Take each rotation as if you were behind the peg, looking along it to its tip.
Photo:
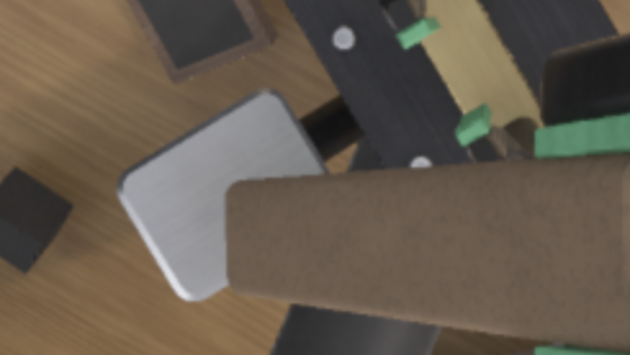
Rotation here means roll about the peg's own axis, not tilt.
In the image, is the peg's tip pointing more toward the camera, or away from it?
away
